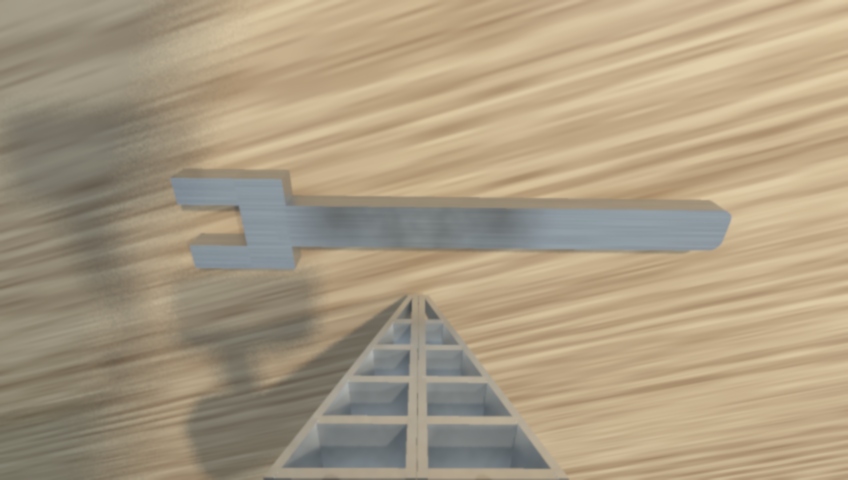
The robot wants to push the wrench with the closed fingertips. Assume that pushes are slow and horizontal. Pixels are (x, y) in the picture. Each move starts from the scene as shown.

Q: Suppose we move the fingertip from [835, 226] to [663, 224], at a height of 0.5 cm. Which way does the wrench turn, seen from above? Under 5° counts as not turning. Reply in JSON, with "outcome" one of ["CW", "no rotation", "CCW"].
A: {"outcome": "no rotation"}

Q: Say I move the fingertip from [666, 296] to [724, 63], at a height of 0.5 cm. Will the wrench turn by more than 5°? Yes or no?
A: Yes

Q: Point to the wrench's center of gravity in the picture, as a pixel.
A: [431, 222]

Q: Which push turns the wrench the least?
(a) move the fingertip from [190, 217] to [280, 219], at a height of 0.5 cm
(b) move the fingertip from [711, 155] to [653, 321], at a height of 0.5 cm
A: (a)

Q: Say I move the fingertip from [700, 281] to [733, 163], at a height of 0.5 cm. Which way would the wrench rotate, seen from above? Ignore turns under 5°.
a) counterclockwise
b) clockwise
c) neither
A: a

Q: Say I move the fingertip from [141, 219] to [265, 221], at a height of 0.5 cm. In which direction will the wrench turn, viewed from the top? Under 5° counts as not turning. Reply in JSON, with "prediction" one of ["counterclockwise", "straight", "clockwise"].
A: {"prediction": "straight"}

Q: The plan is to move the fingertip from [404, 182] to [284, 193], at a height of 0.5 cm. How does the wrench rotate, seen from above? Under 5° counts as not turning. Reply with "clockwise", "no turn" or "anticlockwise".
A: no turn

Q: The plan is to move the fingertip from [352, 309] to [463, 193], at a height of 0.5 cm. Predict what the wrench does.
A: It slides along with almost no turn.

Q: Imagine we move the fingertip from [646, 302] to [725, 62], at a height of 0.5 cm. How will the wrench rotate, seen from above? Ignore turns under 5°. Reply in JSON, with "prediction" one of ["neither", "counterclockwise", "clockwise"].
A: {"prediction": "counterclockwise"}

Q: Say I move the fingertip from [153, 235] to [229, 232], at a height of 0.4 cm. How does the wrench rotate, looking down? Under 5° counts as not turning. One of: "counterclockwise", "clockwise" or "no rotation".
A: no rotation
